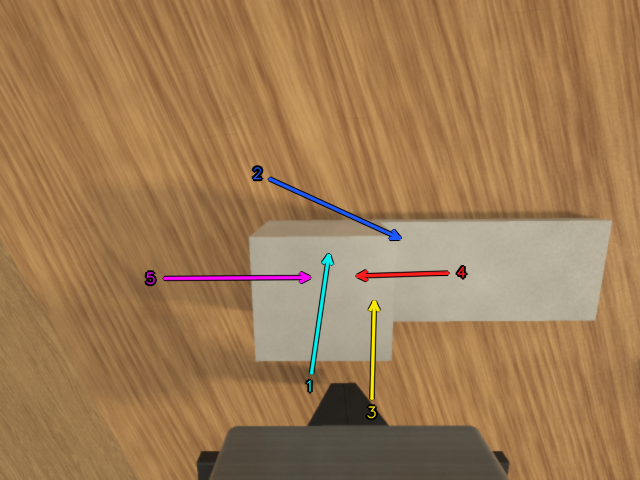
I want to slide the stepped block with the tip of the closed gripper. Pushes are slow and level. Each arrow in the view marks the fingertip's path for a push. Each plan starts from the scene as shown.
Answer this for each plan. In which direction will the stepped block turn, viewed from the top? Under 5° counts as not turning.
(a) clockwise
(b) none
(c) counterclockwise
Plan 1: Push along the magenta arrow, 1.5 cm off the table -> b
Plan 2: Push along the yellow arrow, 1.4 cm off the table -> b
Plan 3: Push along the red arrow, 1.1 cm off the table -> b
